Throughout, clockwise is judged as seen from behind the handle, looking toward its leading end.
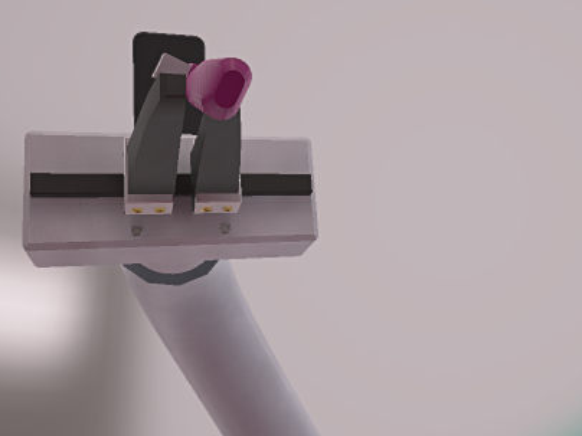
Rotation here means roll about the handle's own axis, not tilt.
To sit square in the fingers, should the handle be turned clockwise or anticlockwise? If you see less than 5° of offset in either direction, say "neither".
Clockwise
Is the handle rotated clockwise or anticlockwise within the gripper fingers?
Anticlockwise
